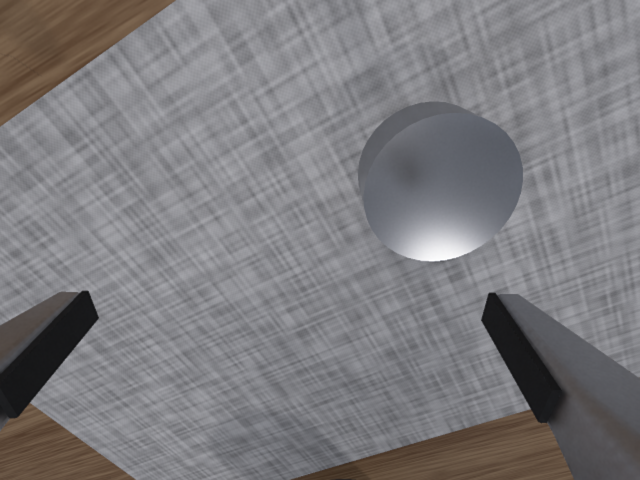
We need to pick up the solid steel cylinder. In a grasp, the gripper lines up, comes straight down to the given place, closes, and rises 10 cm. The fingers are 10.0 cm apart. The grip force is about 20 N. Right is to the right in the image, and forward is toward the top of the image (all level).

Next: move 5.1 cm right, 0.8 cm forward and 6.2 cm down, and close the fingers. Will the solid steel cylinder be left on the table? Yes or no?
No

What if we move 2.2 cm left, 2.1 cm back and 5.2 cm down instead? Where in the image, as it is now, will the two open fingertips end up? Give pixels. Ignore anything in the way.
[128, 264] and [369, 265]

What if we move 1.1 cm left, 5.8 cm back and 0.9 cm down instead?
[126, 415] and [406, 418]

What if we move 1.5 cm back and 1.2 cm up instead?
[86, 381] and [489, 384]

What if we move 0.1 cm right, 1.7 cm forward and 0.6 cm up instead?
[58, 259] and [514, 261]
